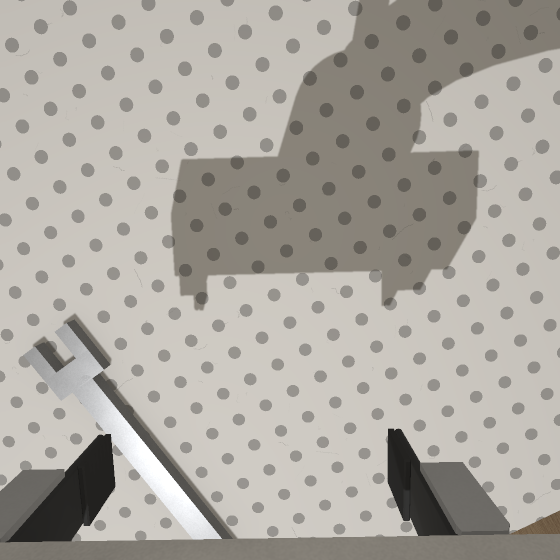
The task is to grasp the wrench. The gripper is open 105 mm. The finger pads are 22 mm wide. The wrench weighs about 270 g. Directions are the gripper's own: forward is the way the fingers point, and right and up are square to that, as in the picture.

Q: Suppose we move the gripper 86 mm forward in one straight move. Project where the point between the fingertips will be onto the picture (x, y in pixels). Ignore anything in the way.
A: (262, 374)

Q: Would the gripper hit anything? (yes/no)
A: no

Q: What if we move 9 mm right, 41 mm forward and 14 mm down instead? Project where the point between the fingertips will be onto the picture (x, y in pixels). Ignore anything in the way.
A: (276, 435)

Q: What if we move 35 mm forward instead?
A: (256, 413)

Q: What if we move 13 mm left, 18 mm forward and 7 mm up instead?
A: (222, 418)
